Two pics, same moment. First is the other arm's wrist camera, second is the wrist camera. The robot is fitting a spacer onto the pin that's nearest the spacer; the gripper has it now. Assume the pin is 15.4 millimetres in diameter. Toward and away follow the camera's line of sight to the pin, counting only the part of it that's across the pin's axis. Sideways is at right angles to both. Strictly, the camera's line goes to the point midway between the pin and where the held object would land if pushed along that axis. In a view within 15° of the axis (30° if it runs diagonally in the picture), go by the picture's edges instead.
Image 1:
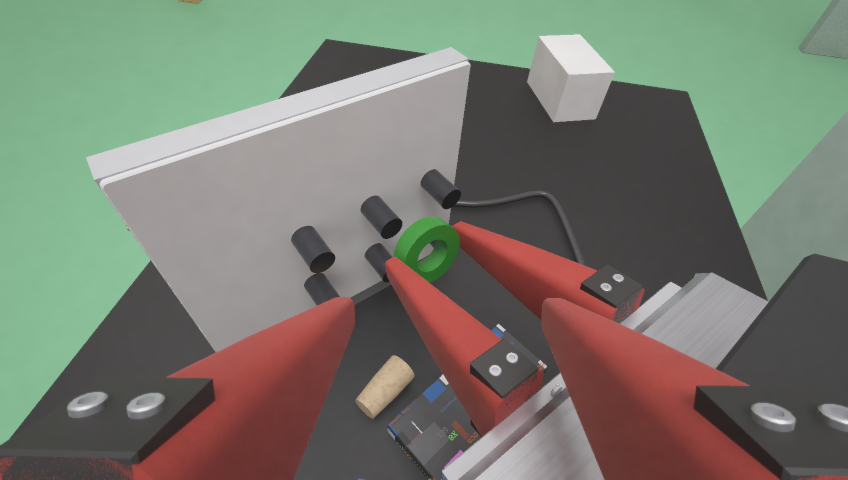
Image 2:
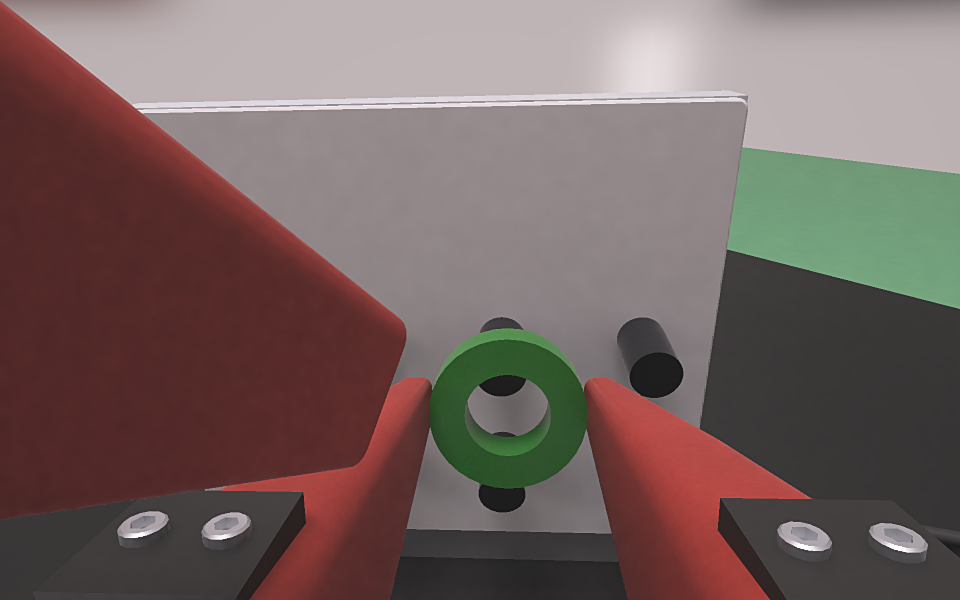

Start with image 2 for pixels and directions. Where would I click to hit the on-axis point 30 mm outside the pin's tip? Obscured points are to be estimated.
(499, 436)

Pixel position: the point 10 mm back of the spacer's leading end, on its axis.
(507, 415)

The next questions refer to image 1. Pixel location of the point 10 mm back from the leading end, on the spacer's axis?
(432, 255)

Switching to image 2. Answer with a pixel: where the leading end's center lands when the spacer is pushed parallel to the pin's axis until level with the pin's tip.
(508, 349)

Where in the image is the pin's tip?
(500, 374)

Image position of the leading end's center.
(507, 399)

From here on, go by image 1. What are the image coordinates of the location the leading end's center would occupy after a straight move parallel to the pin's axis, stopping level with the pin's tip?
(394, 217)

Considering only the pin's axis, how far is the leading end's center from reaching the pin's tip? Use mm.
26.2 mm

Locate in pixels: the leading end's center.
(421, 246)

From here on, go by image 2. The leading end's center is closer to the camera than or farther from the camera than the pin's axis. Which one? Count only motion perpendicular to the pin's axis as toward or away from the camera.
closer

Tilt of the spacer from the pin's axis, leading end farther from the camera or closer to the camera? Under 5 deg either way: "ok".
farther

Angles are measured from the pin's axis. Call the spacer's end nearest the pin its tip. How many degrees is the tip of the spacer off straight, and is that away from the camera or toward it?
12°, away from the camera

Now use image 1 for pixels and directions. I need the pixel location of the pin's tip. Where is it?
(391, 228)

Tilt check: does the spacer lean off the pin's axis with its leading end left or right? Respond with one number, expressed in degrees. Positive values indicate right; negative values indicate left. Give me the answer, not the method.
-6

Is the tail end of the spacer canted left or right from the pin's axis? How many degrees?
6 deg right

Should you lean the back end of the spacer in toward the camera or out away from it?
away
